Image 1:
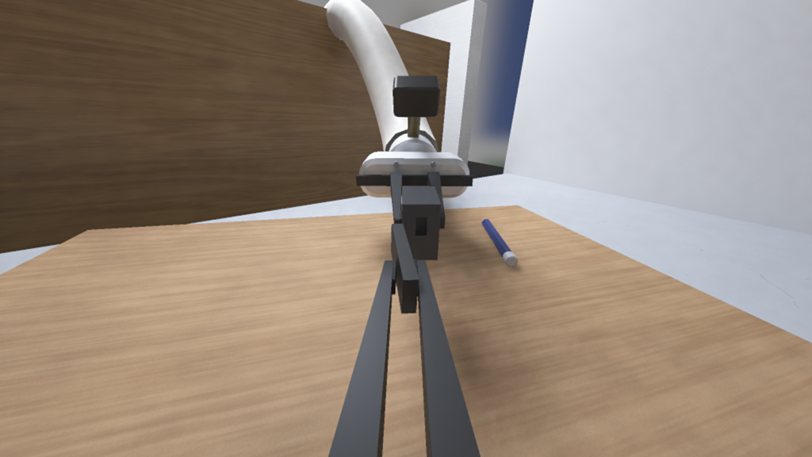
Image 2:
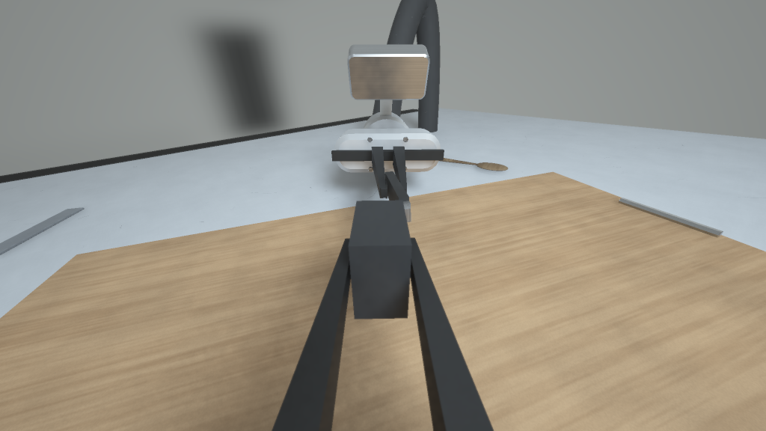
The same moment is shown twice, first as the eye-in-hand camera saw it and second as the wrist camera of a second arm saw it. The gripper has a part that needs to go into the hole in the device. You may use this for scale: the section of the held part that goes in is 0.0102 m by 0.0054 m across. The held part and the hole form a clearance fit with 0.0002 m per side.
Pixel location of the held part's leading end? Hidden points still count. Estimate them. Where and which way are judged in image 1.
[395, 231]

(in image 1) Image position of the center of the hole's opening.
[421, 227]

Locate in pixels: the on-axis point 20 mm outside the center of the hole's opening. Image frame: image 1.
[423, 244]

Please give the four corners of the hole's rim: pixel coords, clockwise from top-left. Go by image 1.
[415, 218], [426, 218], [426, 235], [415, 235]

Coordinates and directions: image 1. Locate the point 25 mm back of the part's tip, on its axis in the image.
[401, 257]

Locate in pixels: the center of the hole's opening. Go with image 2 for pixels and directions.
[379, 225]

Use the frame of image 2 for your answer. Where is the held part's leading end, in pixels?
[407, 215]

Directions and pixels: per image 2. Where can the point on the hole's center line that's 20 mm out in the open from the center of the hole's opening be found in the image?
[379, 206]

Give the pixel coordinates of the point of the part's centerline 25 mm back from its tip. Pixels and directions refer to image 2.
[397, 196]

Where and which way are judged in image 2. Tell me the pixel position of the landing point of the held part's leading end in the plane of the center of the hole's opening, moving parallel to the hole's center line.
[408, 223]

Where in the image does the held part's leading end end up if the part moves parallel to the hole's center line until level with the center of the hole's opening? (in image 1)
[395, 225]

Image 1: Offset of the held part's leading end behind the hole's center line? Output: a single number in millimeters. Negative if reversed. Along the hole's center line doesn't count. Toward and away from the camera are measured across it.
-1.2

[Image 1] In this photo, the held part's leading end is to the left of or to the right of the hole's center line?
left

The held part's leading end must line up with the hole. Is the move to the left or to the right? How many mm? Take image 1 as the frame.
13.6 mm right

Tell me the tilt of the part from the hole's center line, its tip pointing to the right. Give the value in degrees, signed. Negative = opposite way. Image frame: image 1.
-7.5

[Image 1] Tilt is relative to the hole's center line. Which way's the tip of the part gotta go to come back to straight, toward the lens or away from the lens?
Away

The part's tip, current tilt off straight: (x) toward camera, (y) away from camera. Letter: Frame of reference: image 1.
x

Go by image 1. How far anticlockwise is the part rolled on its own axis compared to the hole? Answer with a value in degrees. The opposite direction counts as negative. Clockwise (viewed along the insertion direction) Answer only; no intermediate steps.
-2.9

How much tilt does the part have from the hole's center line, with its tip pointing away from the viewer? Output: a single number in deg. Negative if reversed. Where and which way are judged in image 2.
-0.6

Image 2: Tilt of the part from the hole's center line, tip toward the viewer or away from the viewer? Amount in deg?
0.6° toward

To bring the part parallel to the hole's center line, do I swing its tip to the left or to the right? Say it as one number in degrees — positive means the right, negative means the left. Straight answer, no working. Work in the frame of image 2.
-7.7
